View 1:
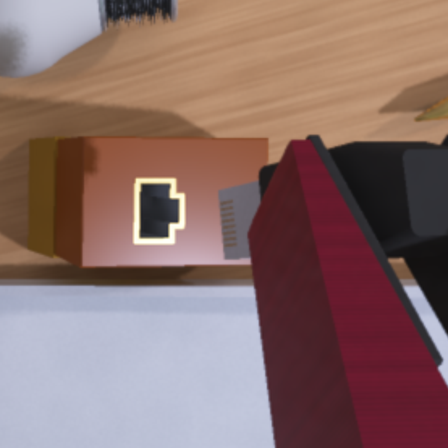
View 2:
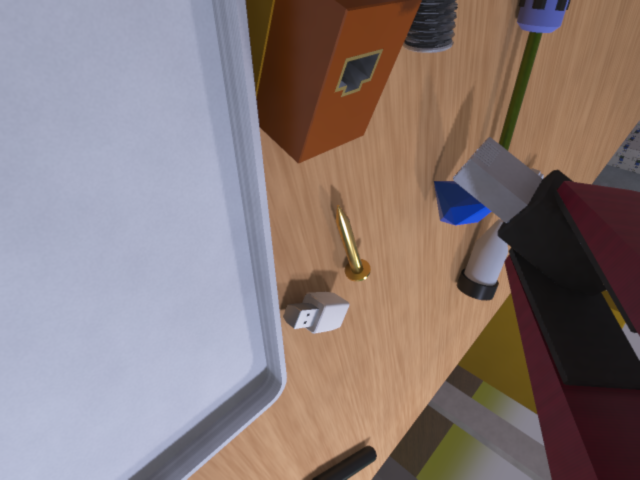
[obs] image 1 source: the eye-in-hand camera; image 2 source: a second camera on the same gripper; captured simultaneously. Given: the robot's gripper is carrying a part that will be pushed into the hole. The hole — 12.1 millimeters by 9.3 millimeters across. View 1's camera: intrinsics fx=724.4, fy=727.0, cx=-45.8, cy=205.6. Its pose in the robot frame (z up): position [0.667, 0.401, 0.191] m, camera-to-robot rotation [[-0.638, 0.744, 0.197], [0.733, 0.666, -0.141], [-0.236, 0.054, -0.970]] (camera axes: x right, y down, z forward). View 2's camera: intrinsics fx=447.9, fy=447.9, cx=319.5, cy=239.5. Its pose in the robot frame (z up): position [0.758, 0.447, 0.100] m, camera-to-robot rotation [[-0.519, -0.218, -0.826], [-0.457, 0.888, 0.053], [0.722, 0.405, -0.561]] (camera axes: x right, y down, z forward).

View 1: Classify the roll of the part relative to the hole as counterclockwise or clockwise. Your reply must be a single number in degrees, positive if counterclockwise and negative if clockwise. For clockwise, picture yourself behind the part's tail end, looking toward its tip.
1

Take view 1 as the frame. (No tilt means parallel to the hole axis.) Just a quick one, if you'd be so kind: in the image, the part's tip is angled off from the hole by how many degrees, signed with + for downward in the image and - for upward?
+11°

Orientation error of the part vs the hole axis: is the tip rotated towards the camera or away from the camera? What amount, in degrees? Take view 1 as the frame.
5 deg towards

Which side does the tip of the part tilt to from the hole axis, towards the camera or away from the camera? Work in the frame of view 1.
towards
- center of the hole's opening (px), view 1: (154, 211)
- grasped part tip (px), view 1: (237, 224)
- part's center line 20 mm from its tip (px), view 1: (325, 210)
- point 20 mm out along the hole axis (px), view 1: (197, 217)
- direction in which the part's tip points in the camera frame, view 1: [-0.25, 0.12, 0.96]
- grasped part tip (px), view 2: (470, 157)
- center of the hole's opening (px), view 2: (359, 70)
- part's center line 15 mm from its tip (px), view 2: (525, 201)
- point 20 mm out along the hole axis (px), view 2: (419, 118)
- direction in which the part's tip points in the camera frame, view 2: [-0.75, -0.65, 0.11]
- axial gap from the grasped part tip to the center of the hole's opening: 35 mm
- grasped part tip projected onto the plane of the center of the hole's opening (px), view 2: (359, 69)
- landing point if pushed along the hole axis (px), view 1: (153, 211)

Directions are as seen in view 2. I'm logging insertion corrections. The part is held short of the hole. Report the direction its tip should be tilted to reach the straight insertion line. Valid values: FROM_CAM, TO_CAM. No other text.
FROM_CAM
